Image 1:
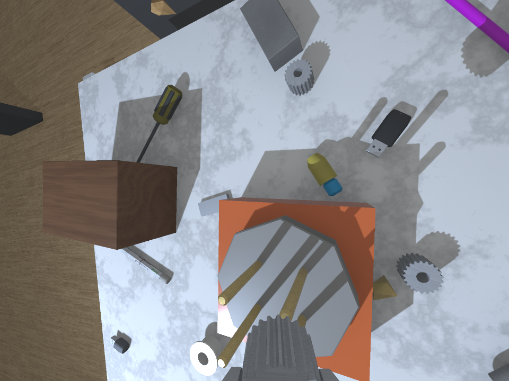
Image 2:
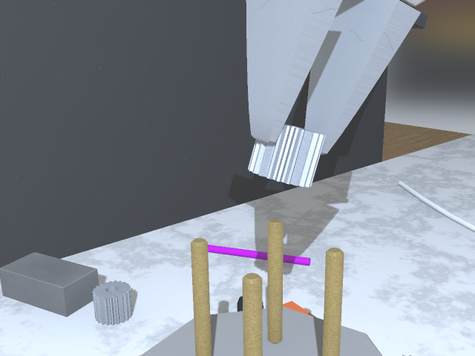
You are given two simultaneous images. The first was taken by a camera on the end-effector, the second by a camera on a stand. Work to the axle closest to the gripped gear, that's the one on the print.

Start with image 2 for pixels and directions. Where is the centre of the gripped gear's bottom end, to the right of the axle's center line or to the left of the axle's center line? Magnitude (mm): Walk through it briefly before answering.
Leading end at (279, 177), axle at (275, 220)
Gap along the axis ≈ 17.5 mm
Pushed straight on, it lands at (279, 219)
Its miss has a component of 3.7 px to the right
Scale that way ≈ 2.54 px/mm
Offset = 3.7 / 2.54 = 1.5 mm
So: right, 1.5 mm

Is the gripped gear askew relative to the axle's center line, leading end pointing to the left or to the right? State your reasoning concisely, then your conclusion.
Leading end at (279, 177)
20 mm back along its center line: (293, 127)
If it were straight, that would be at (279, 126)
The difference has a component of 13.9 px to the right
At about 2.65 px/mm, that's 13.9 / 2.65 = 5.2 mm
Its back end leans asin(5.2 / 20) = 15° that way, so its leading end points to the left
So: left

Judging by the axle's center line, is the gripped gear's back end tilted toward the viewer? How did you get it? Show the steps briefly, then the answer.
If it were straight, the gripped gear would be seen about 74° from end-on
It's seen about 83° from end-on
Its back end leans 83 - 74 = 9° away from the viewer, so its leading end points toward the viewer
So: no
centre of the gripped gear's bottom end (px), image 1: (279, 346)
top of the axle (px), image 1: (285, 317)
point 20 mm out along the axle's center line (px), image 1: (272, 349)
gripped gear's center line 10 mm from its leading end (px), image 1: (280, 370)
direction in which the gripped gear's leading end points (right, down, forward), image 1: [0.07, -0.06, 1.00]
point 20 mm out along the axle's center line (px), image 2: (275, 172)
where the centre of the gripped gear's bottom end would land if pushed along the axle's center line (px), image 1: (289, 318)
